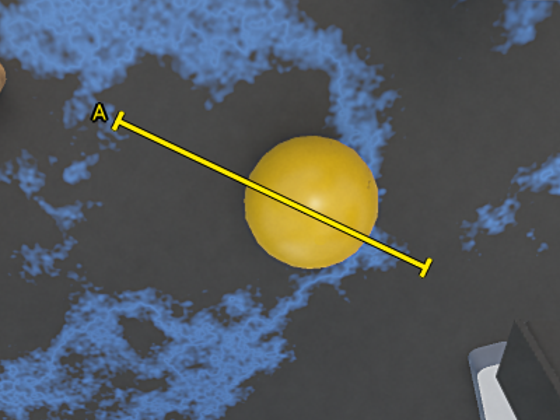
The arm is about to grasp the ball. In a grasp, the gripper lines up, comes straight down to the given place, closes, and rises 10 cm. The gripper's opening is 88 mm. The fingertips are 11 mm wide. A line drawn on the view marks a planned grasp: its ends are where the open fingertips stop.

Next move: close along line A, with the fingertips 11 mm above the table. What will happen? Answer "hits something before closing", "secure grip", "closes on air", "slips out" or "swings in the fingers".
secure grip
